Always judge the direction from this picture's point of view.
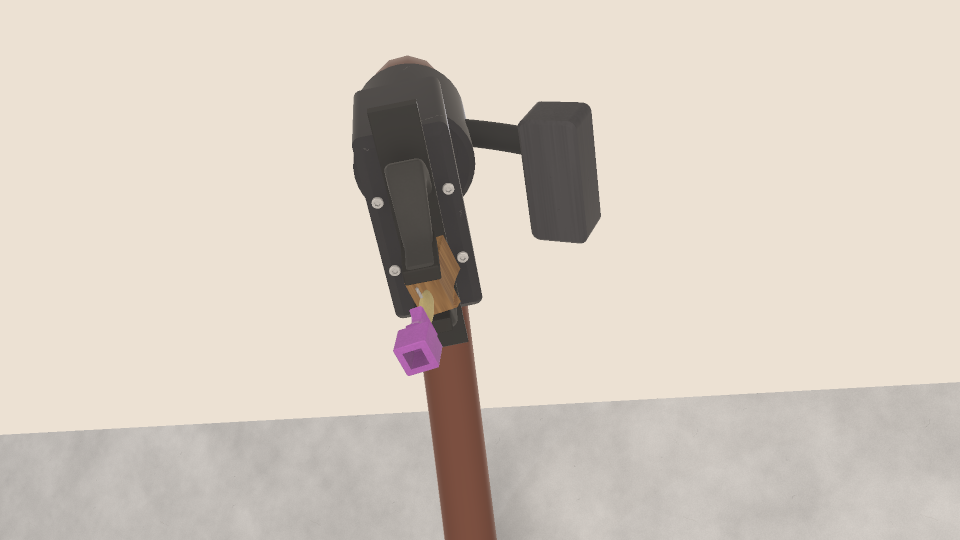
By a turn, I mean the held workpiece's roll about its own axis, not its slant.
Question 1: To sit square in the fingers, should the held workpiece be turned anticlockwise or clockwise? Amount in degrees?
clockwise, 13.6°
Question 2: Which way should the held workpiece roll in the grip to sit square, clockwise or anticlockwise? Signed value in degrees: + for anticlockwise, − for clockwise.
-13.6
